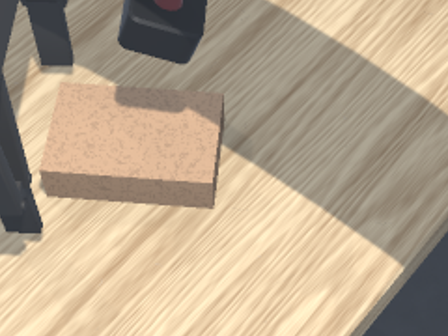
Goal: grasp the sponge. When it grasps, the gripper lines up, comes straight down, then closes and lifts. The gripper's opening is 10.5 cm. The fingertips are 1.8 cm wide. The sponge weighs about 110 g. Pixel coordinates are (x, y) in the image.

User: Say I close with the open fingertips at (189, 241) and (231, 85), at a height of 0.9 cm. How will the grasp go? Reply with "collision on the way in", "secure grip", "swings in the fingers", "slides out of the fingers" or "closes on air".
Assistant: secure grip
